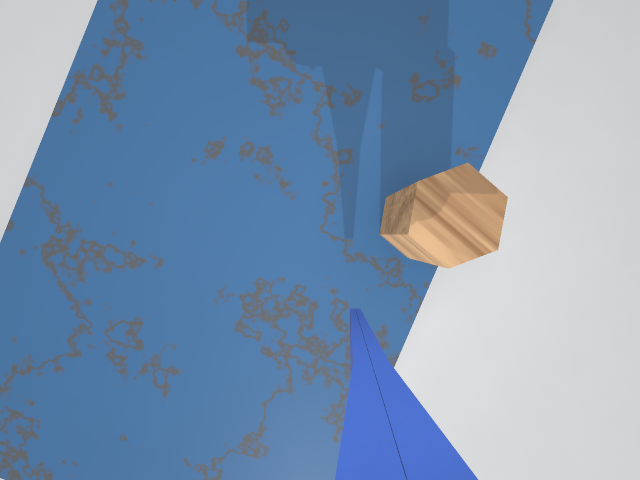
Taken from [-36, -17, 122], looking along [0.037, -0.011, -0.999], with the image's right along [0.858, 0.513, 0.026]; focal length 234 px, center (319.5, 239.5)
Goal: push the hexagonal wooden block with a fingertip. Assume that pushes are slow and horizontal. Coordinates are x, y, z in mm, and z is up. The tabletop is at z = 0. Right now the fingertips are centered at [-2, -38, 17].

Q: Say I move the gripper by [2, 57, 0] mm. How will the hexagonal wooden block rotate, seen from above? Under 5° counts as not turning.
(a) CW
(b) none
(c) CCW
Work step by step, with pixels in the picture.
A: The push goes from [354, 311] to [423, 206].
In the picture, it goes mostly up.
The center of mass is at [432, 219].
The push's line passes left of the center of mass.
Pushing up, left of the center of mass, turns it clockwise.
Answer: a

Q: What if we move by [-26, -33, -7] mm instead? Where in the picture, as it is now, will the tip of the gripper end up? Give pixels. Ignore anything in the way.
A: [270, 337]

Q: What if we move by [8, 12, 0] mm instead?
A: [382, 297]
